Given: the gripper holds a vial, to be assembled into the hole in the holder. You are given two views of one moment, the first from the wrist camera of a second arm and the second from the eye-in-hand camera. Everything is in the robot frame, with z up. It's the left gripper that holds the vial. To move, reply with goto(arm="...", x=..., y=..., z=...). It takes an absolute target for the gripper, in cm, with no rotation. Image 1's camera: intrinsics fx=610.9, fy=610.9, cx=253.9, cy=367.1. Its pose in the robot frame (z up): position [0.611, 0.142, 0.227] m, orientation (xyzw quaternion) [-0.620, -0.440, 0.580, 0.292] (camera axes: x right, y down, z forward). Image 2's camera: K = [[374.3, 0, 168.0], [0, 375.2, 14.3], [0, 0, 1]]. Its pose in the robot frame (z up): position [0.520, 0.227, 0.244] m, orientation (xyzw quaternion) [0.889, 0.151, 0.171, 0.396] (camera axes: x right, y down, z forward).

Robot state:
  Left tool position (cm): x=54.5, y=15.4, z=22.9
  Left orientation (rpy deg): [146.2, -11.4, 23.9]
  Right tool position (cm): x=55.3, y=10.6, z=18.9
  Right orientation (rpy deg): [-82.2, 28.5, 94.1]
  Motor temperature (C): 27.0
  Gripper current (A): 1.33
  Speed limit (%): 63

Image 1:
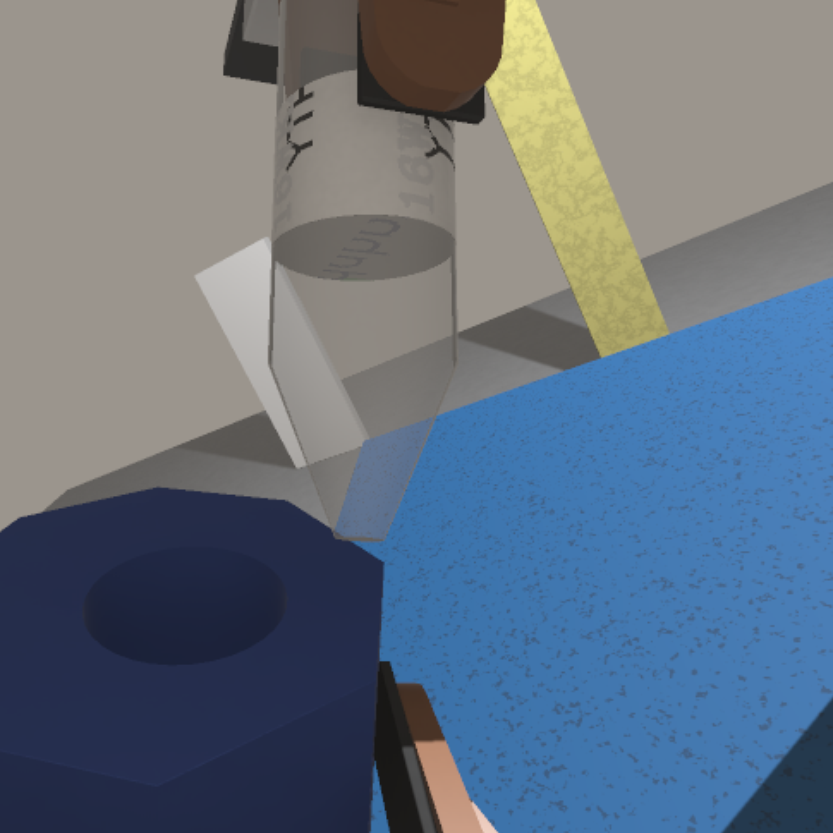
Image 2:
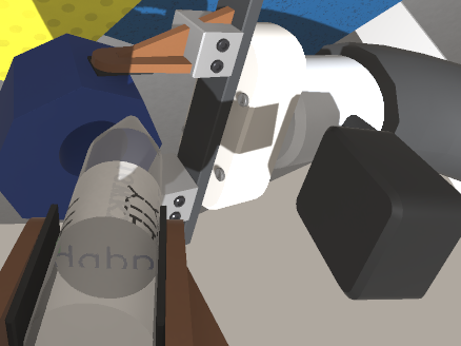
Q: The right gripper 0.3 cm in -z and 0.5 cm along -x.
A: goto(arm="right", x=54.8, y=10.6, z=18.6)
